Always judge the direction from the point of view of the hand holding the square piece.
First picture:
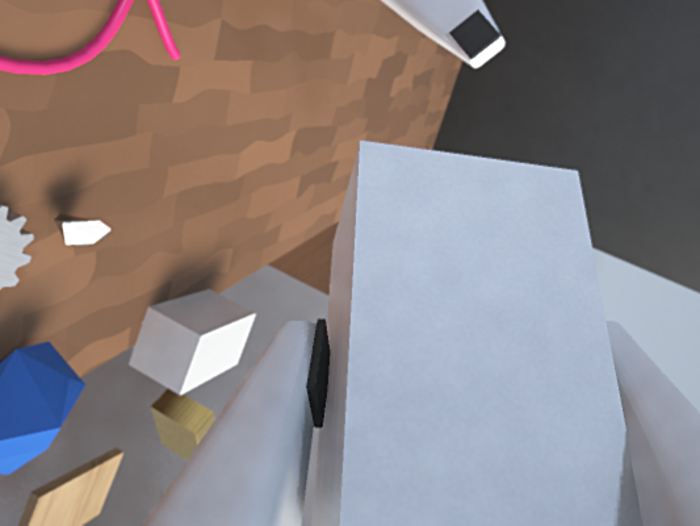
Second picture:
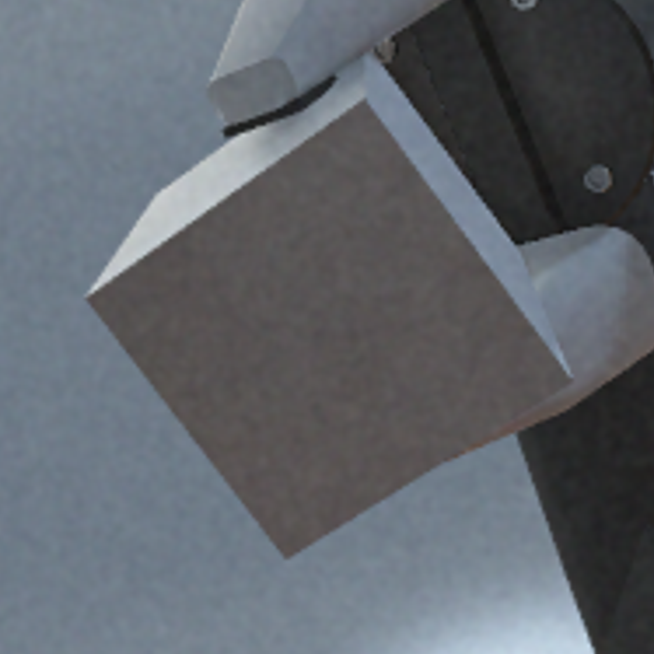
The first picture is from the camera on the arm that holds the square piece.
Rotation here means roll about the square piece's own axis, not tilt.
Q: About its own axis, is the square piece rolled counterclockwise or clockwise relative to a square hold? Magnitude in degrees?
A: Clockwise, 13 degrees
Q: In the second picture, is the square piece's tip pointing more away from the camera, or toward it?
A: Toward
